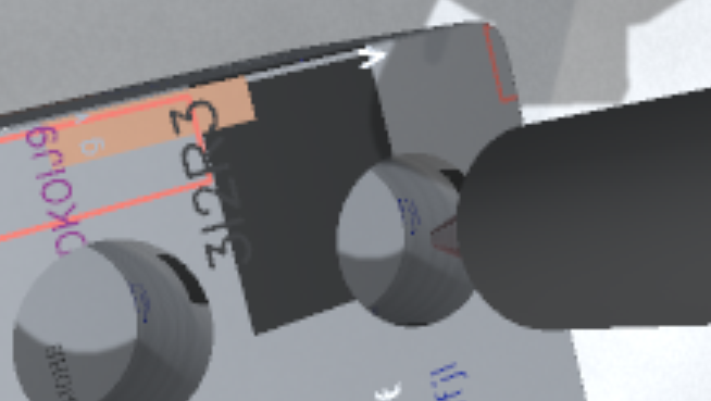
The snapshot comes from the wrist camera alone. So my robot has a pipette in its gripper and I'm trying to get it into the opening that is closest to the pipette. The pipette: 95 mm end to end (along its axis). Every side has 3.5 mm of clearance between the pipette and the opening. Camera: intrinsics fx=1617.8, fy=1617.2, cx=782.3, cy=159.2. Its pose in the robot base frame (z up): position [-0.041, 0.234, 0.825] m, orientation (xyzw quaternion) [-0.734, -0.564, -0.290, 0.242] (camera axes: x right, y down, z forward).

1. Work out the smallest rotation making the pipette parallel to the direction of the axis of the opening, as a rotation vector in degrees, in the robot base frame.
[0, 4, 0]
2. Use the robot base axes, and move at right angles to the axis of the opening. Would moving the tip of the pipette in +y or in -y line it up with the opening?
+y
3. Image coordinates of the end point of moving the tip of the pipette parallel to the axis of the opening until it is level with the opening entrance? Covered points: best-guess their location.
(389, 237)
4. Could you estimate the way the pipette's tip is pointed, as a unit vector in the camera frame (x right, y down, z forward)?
[-0.68, 0.10, 0.73]
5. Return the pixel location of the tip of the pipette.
(439, 238)
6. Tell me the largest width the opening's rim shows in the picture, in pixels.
174
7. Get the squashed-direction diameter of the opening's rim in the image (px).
151
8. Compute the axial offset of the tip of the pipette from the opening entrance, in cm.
0.92
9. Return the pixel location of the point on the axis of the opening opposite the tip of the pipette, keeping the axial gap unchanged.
(466, 240)
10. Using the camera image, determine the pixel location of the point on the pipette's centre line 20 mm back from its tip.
(559, 224)
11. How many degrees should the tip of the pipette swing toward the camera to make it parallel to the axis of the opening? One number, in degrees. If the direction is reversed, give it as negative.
+2
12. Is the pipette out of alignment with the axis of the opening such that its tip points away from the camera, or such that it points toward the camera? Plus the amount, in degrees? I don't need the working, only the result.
2° away
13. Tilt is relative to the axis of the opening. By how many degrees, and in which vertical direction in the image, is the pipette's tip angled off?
4° down
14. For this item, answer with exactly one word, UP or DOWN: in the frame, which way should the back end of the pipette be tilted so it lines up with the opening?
DOWN
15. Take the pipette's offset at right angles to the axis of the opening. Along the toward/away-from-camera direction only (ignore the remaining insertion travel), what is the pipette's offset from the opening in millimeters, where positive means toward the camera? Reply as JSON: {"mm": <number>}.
{"mm": 3.1}
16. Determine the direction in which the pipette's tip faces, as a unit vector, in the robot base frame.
[0.07, 0.01, -1.00]
